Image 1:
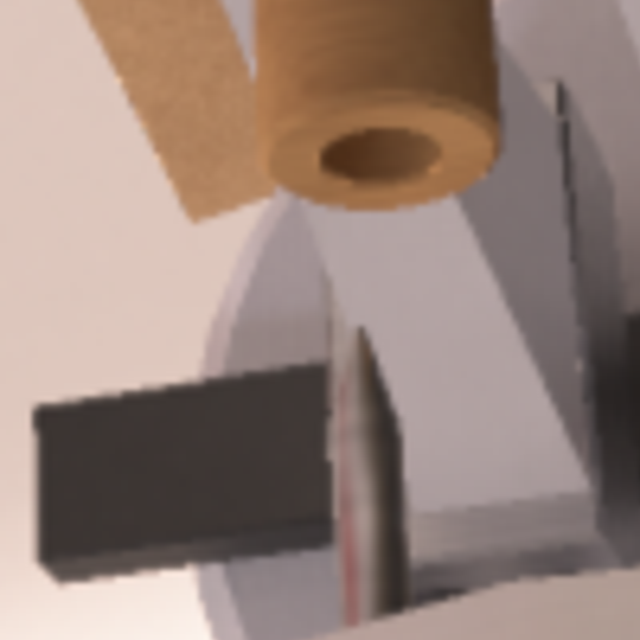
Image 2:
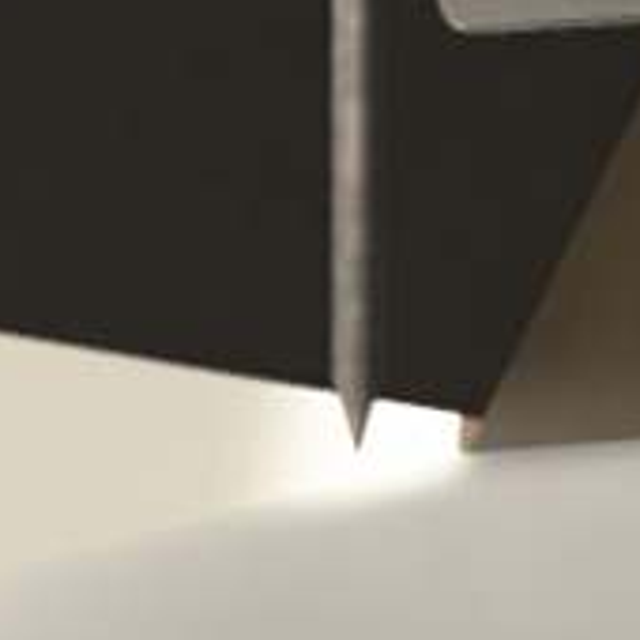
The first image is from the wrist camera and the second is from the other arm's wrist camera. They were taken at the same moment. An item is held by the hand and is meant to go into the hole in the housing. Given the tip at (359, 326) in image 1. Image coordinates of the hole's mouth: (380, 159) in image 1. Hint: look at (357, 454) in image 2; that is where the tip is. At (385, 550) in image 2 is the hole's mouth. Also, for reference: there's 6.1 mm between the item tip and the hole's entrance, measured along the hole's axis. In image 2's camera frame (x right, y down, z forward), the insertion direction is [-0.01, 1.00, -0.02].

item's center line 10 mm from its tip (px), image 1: (373, 558)
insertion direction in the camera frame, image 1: [0.00, -0.90, 0.43]
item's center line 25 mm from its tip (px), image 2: (357, 42)
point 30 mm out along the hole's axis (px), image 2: (387, 71)
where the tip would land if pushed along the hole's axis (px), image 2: (357, 554)
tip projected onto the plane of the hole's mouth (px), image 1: (352, 195)
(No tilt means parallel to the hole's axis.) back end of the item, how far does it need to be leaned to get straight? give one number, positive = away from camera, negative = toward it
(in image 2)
+3.4°
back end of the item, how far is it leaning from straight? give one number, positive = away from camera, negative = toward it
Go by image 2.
-3.4°
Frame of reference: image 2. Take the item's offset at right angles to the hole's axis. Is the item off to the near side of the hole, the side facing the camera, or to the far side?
near
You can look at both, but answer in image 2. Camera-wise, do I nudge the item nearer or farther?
farther
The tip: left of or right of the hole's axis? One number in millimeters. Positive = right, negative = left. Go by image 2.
-1.7
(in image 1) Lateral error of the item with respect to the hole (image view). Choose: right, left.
Left
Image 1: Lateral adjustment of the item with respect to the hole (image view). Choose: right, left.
Right
